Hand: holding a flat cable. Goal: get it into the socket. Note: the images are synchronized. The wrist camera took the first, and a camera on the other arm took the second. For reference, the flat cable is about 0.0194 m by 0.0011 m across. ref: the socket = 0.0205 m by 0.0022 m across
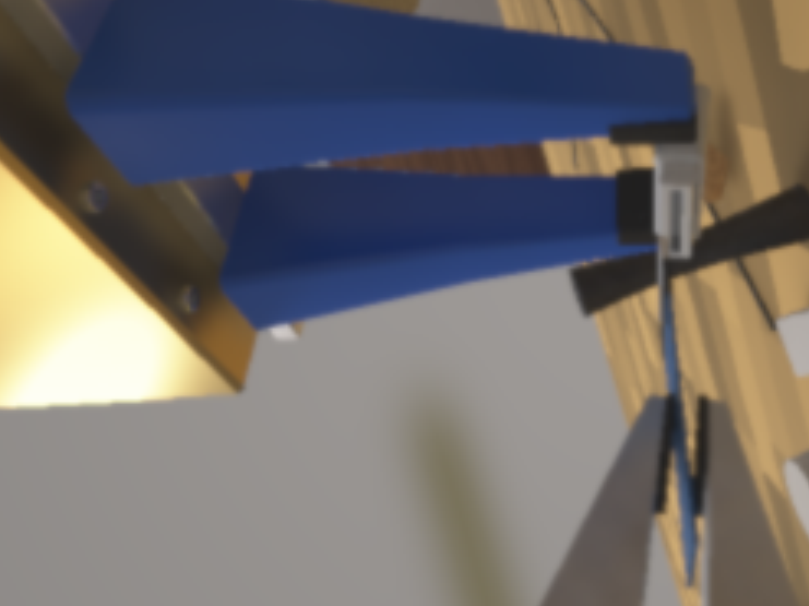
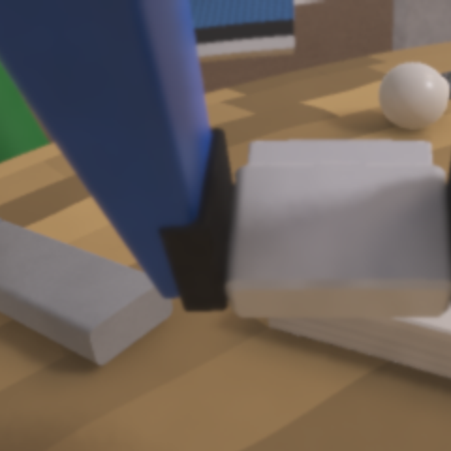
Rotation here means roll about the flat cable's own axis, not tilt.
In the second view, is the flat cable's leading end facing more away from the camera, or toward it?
Toward
